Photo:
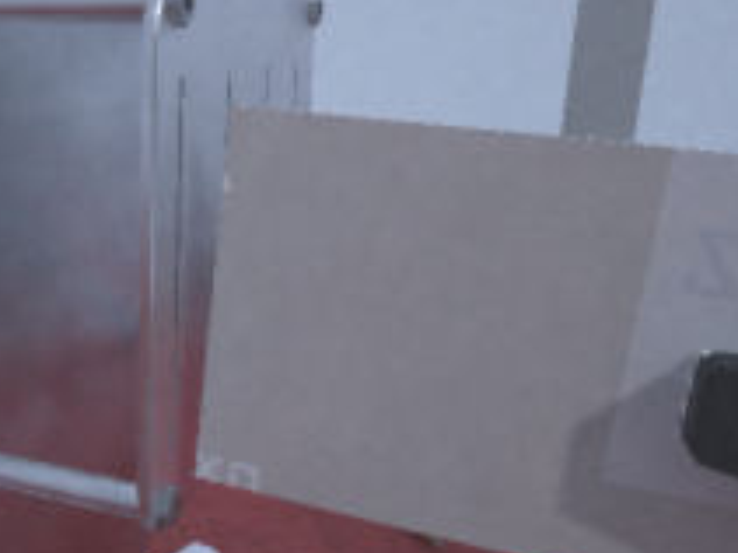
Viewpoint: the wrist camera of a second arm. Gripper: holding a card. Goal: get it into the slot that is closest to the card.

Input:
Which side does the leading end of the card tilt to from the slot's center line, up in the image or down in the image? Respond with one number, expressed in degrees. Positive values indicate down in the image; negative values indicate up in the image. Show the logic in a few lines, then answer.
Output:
Leading end at [212, 300]
50 mm back along its center line: [607, 369]
If it were straight, that would be at [612, 351]
The difference has a component of 18.9 px down in the image
At about 8.36 px/mm, that's 18.9 / 8.36 = 2.3 mm
Its rear end leans asin(2.3 / 50) = 3° that way, so its leading end points up in the image
Answer: -3
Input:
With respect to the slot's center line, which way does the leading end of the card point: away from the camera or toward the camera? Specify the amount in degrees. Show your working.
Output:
If it were straight, the card would be seen about 72° from end-on
It's seen about 75° from end-on
Its rear end leans 75 - 72 = 3° away from the camera, so its leading end points toward the camera
Answer: toward, 3 degrees
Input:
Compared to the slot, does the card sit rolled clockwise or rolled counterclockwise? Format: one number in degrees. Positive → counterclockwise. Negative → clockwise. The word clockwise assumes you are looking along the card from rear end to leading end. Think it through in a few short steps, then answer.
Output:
Across its leading end, its midline runs from [195, 466] to [229, 115]
Matched to the slot, that would run from [197, 465] to [228, 115]
So it's rolled about 1° clockwise
Answer: -1
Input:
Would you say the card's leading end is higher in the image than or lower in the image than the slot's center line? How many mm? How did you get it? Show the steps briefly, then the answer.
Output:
Leading end at [212, 300], slot at [177, 276]
Gap along the axis ≈ 4.7 mm
Pushed straight in, it lands at [180, 296]
Its miss has a component of 19.4 px down in the image
Scale that way ≈ 7.12 px/mm
Offset = 19.4 / 7.12 = 2.7 mm
Answer: lower, 2.7 mm
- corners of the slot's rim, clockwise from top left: [179, 85], [183, 85], [174, 446], [171, 449]
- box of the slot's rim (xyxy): [171, 85, 183, 449]
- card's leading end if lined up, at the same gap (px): [208, 280]
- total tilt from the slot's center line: 4 degrees
